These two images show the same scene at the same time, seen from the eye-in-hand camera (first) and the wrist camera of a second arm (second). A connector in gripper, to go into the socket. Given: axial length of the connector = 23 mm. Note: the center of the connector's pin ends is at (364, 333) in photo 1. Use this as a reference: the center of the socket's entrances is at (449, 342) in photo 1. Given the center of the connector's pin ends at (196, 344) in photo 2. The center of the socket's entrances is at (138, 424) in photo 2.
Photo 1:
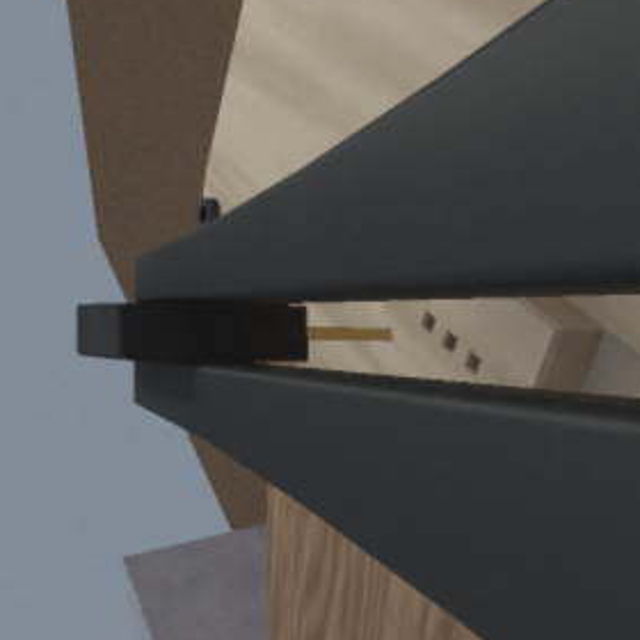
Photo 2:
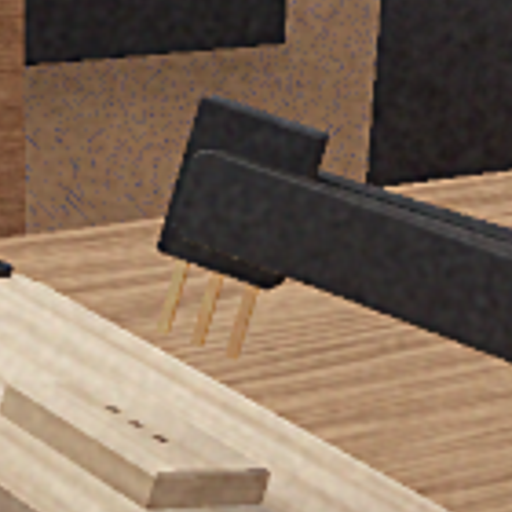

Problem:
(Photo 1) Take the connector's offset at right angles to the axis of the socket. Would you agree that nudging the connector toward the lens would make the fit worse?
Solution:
Yes

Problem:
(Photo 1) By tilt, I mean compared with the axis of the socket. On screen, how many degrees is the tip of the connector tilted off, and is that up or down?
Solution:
2°, up

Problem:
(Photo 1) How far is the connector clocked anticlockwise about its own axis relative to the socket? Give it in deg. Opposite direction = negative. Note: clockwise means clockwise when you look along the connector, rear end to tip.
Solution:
29

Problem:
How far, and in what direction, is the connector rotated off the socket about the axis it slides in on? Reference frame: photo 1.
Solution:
29 degrees counterclockwise
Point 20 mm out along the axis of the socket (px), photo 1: (218, 331)
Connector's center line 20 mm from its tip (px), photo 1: (126, 330)
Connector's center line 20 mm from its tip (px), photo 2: (258, 141)
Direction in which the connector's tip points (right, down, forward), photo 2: [-0.30, 0.94, 0.17]
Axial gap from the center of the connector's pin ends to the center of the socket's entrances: 9 mm
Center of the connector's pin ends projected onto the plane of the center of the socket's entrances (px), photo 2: (168, 434)
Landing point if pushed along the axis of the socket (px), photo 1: (471, 338)
